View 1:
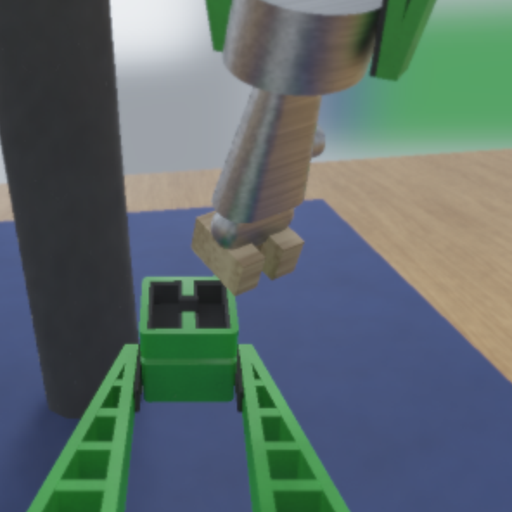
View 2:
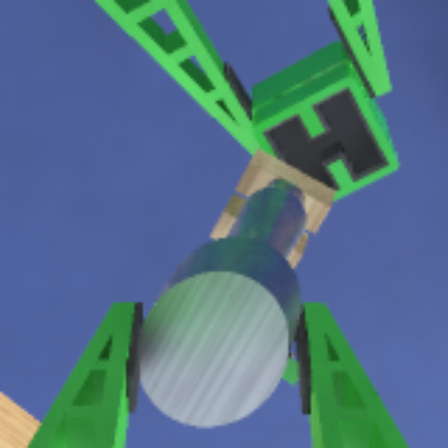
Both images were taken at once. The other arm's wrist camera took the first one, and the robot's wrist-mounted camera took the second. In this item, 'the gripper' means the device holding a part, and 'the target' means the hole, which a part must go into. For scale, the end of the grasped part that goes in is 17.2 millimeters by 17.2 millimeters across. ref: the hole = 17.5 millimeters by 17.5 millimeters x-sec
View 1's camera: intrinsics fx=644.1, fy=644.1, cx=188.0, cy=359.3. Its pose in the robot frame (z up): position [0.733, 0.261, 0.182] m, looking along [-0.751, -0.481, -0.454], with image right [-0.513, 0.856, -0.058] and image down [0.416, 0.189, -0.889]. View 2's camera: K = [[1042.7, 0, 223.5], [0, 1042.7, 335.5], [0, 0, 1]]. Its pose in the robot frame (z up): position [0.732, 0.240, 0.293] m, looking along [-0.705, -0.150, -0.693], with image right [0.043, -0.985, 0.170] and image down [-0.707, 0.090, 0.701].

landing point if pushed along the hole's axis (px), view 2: [275, 179]
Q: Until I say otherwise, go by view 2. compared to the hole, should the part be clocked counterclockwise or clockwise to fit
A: clockwise
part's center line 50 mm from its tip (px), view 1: [299, 46]
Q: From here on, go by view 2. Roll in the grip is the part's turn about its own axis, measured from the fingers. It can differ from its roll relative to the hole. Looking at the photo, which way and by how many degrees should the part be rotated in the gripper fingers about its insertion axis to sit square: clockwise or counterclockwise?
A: counterclockwise, 25.9°
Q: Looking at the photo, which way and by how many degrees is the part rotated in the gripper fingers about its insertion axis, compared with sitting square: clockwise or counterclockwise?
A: clockwise, 25.9°
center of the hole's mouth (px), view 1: [188, 303]
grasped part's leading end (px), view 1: [241, 261]
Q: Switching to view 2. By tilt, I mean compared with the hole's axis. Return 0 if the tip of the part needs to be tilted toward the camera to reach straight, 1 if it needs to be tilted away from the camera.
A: 0
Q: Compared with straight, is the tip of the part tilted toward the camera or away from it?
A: The tip is tilted 7.1° away from the camera.
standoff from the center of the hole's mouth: 11.1 mm
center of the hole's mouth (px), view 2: [326, 148]
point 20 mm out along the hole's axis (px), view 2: [334, 192]
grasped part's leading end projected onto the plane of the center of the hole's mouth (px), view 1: [239, 300]
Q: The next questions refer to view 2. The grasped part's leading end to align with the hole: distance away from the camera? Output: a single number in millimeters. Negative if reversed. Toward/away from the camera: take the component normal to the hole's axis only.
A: -5.3
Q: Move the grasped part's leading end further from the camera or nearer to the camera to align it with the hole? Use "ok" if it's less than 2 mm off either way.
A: nearer
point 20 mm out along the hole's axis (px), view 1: [188, 230]
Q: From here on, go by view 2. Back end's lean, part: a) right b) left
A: b
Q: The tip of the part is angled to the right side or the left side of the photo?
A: It is angled to the right side.
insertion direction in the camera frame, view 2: [0.01, -0.56, 0.83]
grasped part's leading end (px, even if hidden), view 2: [277, 204]
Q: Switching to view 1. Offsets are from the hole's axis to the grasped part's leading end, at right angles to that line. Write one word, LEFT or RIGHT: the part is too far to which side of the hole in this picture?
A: RIGHT
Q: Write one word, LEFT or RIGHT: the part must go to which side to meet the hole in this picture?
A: LEFT
